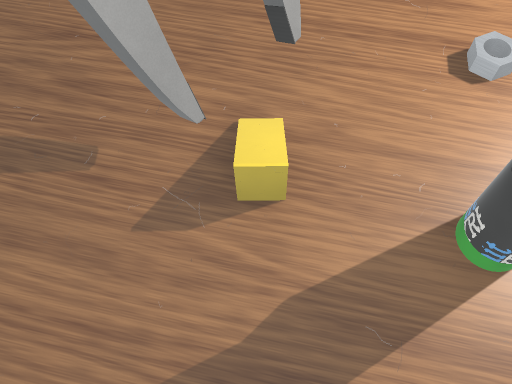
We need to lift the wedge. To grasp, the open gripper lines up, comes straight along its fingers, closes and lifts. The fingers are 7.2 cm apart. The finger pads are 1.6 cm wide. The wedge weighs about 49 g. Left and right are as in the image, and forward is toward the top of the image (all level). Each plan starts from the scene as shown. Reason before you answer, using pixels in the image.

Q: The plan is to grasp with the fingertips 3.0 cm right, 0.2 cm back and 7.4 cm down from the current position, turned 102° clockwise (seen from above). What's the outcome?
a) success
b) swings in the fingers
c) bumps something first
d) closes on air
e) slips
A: Open fingertips: (261, 118) and (322, 188)
Their height above the table: 0.8 cm
Way in: clear.
The fingers overlap it by 1.2 cm from their tips.
They meet a corner or a slope.
That's too steep for friction to hold.
Answer: e

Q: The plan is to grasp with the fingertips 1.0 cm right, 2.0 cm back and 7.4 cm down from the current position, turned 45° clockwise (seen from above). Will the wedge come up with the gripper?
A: Open fingertips: (209, 176) and (314, 171)
Their height above the table: 0.8 cm
Way in: clear.
The fingers overlap it by 2.5 cm from their tips.
Width at the pads: 3.2 cm
Once gripped, the pads press on it head-on.
Weight: about 49 g
Center of mass: (261, 158)
The pads can hold that.
Answer: Yes.
